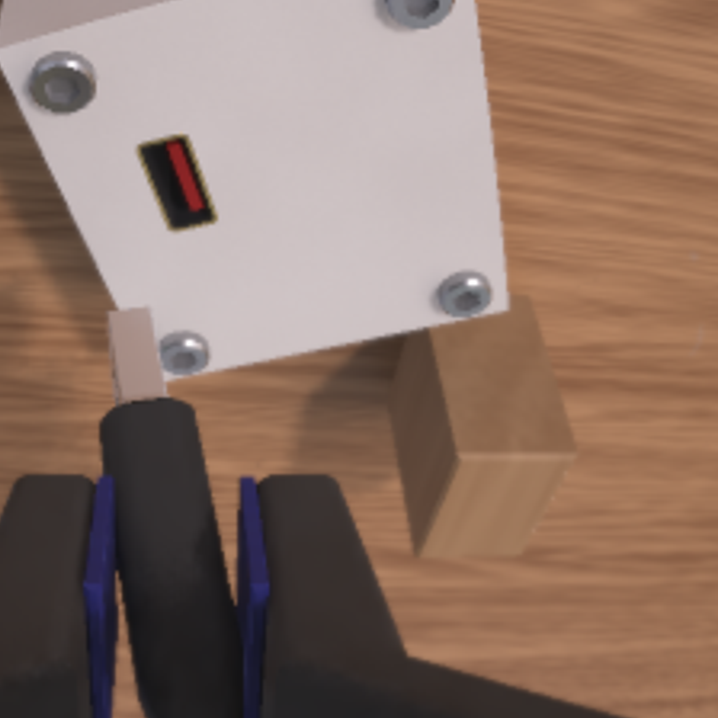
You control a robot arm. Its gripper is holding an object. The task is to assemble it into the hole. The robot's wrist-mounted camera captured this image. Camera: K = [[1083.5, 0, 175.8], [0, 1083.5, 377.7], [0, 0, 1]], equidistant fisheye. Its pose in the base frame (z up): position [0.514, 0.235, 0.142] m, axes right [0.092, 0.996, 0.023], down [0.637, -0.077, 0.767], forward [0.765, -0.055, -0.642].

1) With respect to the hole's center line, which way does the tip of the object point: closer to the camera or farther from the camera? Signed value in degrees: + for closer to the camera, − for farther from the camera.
6
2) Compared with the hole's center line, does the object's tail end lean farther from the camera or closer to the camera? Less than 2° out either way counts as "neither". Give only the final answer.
Farther
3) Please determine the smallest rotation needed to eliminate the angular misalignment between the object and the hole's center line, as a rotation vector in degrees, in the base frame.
[7, -7, 0]
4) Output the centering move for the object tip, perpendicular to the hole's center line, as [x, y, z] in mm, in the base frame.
[-7.3, 6.1, 0.0]
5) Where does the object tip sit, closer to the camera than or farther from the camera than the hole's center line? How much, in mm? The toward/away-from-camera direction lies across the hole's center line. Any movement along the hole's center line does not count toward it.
7.9 mm farther
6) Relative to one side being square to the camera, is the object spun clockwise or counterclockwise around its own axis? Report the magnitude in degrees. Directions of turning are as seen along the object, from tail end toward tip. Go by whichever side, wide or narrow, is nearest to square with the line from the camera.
4° clockwise
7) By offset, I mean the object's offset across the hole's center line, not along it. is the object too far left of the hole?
yes
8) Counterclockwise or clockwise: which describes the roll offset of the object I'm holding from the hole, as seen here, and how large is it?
Clockwise, 16°.
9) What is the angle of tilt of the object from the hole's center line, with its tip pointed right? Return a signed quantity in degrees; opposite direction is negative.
-8
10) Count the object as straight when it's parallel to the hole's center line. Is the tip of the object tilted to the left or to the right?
The tip is tilted to the left.
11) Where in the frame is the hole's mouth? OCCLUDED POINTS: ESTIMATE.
(178, 184)
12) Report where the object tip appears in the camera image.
(129, 341)
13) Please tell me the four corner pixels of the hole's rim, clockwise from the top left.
(138, 147), (184, 135), (215, 220), (172, 230)
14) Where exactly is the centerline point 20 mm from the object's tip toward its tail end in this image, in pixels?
(159, 511)
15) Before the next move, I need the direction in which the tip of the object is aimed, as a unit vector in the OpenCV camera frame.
[-0.16, -0.82, 0.55]
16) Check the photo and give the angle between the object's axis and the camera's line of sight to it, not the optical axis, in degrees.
54
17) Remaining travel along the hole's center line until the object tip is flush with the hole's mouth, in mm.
16.0 mm
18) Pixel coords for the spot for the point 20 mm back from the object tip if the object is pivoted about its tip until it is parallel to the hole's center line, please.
(129, 502)
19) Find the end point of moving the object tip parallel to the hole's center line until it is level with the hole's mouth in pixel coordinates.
(130, 238)
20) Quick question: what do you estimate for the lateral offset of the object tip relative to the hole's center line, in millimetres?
9.5
